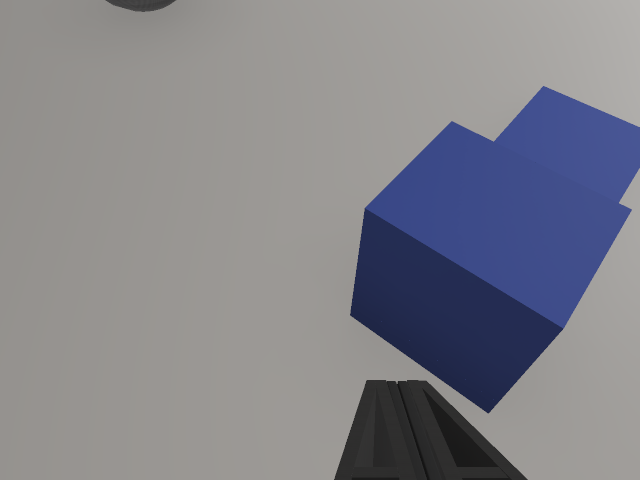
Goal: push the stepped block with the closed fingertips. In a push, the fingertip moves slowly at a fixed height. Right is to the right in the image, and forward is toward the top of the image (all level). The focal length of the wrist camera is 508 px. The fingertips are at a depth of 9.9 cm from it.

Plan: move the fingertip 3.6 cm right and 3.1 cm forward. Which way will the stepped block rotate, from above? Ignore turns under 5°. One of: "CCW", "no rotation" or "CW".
CCW

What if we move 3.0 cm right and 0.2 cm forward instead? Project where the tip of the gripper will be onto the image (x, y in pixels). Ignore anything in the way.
(543, 410)

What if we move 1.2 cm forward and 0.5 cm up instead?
(392, 351)

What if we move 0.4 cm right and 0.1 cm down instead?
(413, 423)

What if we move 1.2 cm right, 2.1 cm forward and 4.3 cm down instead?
(407, 392)

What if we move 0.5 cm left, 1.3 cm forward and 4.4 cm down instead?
(351, 422)

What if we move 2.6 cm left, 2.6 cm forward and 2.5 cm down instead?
(276, 349)

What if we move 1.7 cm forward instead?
(386, 342)
